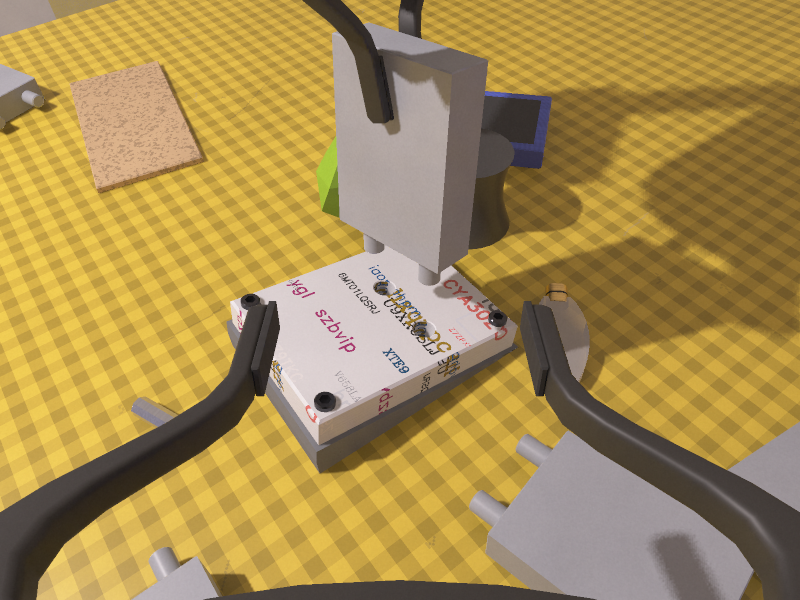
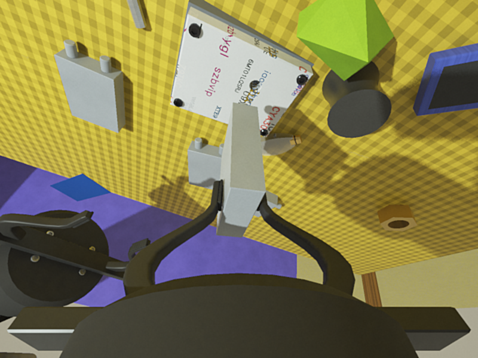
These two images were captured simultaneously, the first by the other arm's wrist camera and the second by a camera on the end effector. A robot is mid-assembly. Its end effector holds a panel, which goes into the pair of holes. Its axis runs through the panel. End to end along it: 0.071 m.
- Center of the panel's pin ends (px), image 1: (400, 264)
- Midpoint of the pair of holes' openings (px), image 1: (403, 307)
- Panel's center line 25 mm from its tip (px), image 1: (402, 198)
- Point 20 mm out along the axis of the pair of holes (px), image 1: (408, 266)
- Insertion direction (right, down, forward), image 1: [-0.08, 0.73, 0.68]
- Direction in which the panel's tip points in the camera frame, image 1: [-0.02, 0.78, 0.63]
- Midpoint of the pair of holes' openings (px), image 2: (247, 100)
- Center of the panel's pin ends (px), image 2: (237, 123)
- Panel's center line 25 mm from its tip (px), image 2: (237, 149)
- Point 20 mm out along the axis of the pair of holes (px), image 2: (247, 118)
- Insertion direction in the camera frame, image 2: [0.03, -0.83, 0.56]
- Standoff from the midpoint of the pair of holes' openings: 25 mm
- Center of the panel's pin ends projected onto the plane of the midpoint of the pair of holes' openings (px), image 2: (238, 100)
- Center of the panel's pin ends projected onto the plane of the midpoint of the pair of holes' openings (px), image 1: (394, 317)

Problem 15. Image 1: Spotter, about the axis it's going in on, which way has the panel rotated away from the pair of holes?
Counterclockwise

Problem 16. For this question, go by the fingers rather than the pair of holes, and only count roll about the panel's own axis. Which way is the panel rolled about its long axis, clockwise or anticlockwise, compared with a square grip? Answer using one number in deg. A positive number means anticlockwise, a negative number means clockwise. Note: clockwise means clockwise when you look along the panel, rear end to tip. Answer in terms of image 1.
-11.8

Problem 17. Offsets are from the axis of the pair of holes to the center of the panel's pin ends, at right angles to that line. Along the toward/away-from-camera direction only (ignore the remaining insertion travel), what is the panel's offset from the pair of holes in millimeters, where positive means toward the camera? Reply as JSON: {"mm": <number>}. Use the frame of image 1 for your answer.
{"mm": 6}

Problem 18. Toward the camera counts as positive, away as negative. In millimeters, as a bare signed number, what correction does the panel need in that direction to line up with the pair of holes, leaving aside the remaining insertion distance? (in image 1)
-6

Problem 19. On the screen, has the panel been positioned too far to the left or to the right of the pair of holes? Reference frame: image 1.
It has been positioned too far to the left.

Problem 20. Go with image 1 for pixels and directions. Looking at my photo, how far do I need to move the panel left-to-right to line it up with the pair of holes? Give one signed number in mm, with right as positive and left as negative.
+3 mm

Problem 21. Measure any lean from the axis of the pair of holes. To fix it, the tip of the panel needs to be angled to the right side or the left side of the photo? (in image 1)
It needs to be angled to the left side.

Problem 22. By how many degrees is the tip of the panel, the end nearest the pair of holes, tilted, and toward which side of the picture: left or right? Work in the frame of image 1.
3.9° to the right

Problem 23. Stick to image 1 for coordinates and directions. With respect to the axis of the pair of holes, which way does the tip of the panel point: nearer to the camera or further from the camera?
Nearer

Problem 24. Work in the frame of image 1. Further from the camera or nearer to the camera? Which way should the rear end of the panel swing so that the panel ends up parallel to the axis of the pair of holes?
Nearer
